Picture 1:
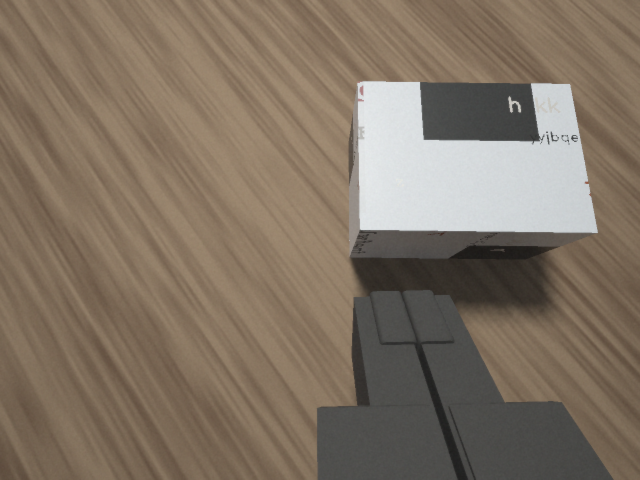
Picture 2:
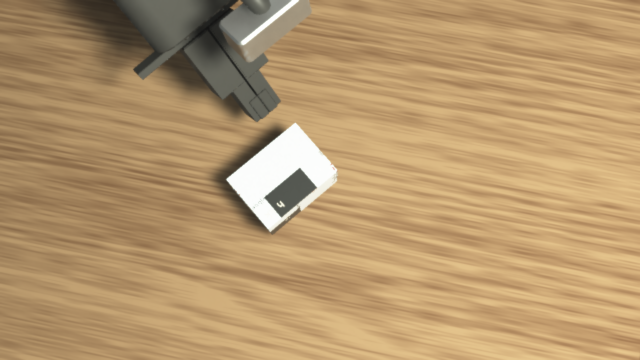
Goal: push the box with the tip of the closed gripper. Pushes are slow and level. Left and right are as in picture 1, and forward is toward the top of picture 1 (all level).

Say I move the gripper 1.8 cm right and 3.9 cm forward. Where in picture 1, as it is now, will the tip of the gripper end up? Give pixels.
[445, 204]

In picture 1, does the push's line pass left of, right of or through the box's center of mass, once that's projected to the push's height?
Through it

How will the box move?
It slides along with almost no turn.

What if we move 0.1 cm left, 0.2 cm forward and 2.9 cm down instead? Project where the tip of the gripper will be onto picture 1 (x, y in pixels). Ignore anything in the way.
[378, 320]
